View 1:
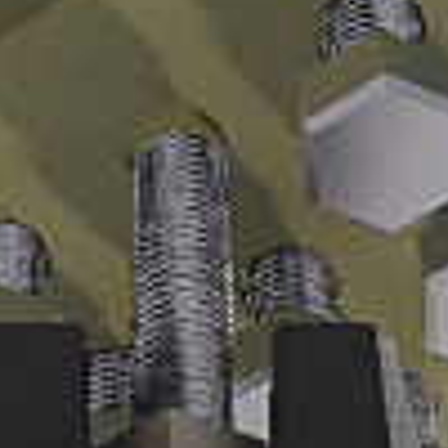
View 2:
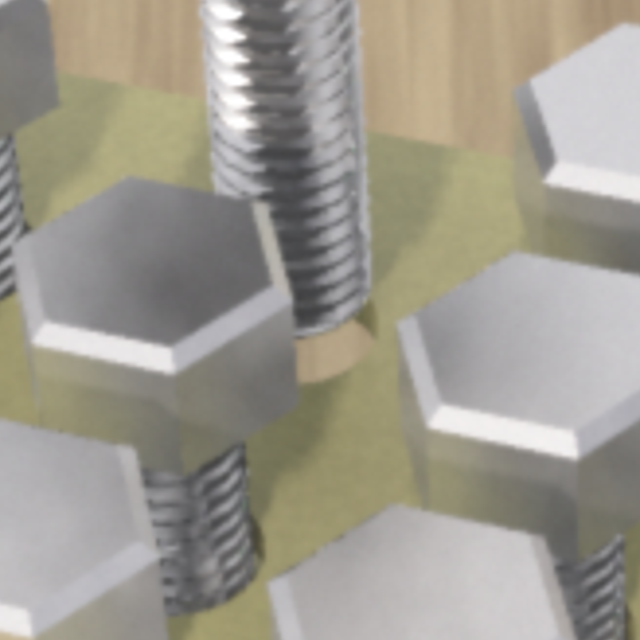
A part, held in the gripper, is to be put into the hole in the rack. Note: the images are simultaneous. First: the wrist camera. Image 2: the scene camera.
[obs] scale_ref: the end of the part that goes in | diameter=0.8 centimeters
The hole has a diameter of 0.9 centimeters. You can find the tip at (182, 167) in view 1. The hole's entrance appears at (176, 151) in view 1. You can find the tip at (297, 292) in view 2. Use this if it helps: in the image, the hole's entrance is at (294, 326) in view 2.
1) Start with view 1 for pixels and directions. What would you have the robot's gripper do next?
It's lined up and straight, so push it straight in.

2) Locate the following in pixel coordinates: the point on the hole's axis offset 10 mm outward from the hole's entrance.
(176, 217)

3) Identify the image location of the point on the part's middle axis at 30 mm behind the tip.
(180, 389)

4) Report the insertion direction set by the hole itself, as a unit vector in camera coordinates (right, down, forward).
[0.02, -0.67, 0.74]

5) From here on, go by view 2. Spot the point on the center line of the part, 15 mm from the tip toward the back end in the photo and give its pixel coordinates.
(283, 69)

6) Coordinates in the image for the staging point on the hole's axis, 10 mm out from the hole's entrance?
(285, 182)

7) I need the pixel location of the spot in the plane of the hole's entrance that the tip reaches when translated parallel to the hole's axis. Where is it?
(299, 329)

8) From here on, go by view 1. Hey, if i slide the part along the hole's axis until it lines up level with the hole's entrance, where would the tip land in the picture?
(182, 150)
